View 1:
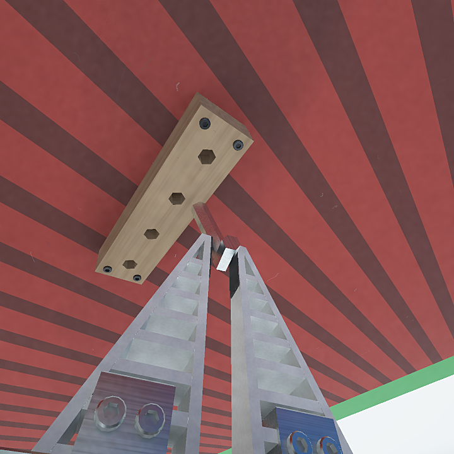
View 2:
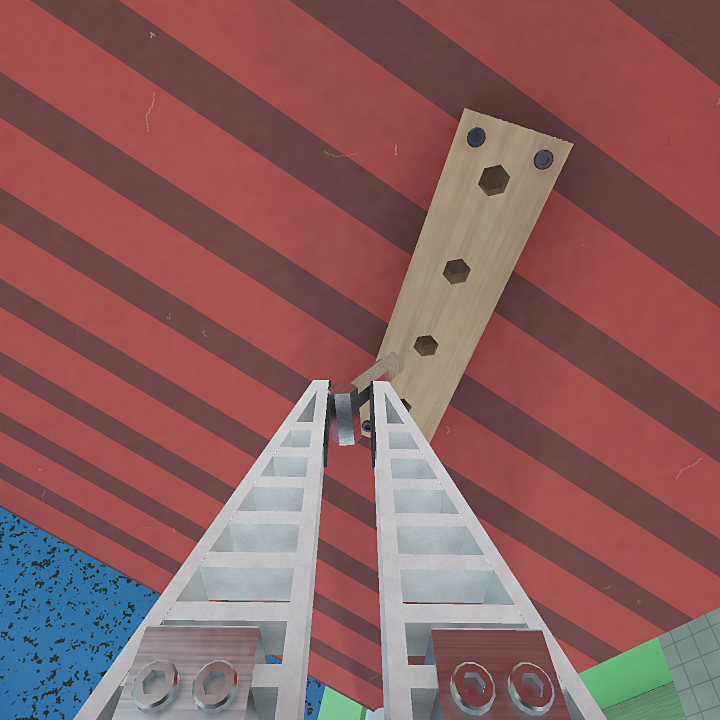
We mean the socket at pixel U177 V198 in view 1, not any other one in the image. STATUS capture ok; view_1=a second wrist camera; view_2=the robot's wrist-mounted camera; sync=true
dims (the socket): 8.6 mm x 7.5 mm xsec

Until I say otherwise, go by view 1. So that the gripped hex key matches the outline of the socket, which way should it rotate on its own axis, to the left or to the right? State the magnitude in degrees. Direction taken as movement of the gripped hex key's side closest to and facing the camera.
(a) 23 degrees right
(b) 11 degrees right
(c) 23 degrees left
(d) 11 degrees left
a

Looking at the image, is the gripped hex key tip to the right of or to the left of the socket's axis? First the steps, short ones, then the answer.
Tip at (197, 206), socket at (177, 198)
Gap along the axis ≈ 7.9 mm
Pushed straight in, it lands at (196, 197)
Its miss has a component of 19.4 px to the right
Scale that way ≈ 1.96 px/mm
Offset = 19.4 / 1.96 = 9.9 mm
Final answer: right

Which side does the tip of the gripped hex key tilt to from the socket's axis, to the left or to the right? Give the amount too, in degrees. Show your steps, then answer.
Tip at (197, 206)
30 mm back along its center line: (222, 254)
If it were straight, that would be at (205, 249)
The difference has a component of 17.1 px to the right
At about 2.33 px/mm, that's 17.1 / 2.33 = 7.3 mm
Its tail end leans asin(7.3 / 30) = 14° that way, so its tip points to the left
Final answer: 14 degrees left

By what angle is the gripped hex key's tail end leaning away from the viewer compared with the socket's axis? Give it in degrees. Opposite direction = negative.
+12
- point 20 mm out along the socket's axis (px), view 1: (178, 223)
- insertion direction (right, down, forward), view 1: [-0.17, -0.65, 0.74]
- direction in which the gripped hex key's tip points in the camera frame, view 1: [-0.41, -0.74, 0.54]
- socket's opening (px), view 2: (425, 345)
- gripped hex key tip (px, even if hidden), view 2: (394, 362)
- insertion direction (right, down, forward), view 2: [0.20, -0.48, 0.86]
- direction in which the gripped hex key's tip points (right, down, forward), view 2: [0.49, -0.33, 0.81]
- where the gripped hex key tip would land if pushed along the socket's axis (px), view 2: (397, 351)
